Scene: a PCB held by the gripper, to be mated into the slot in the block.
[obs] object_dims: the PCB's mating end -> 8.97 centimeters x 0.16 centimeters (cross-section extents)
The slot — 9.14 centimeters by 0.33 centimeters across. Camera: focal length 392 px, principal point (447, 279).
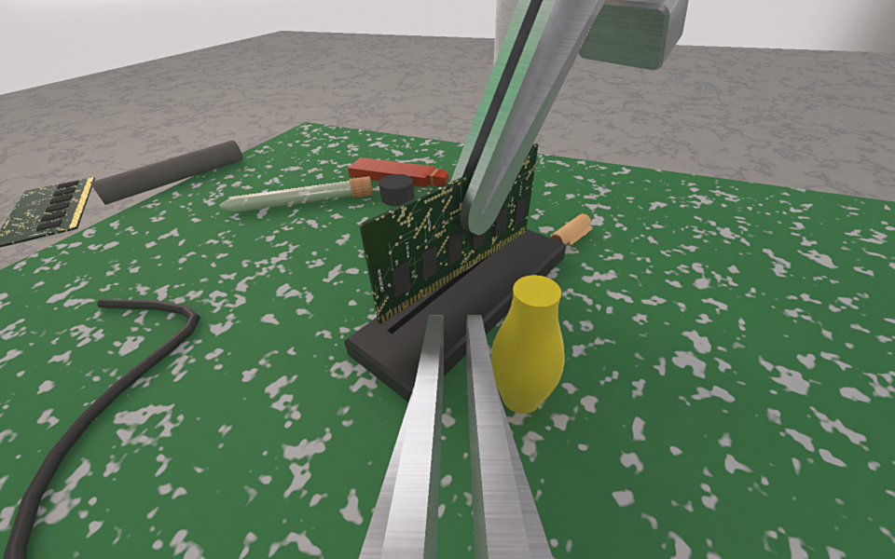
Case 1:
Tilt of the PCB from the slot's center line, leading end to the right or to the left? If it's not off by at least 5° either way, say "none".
none
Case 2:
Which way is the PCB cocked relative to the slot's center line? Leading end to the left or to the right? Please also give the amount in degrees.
Left, 1°
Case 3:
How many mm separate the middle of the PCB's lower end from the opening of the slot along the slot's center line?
13.7 mm
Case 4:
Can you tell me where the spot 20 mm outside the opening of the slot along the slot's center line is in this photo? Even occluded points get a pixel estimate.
(456, 244)
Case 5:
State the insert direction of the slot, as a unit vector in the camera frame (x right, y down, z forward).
[0.04, 0.76, 0.64]
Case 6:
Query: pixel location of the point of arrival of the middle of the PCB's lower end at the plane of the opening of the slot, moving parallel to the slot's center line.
(461, 294)
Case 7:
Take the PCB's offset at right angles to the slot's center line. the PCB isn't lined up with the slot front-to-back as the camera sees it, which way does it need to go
back, away from the camera
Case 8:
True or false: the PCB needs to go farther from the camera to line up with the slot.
True
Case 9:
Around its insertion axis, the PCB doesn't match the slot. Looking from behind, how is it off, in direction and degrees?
Clockwise by 6°
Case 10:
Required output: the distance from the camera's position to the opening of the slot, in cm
19.3 cm
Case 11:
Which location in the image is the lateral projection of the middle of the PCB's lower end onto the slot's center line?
(456, 255)
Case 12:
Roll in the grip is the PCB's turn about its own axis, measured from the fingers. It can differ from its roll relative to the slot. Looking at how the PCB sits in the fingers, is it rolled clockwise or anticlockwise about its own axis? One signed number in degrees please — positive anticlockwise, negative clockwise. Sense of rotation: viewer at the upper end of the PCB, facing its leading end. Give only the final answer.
-6
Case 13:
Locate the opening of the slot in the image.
(457, 278)
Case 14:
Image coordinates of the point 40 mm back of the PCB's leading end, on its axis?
(462, 191)
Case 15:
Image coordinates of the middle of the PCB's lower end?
(461, 271)
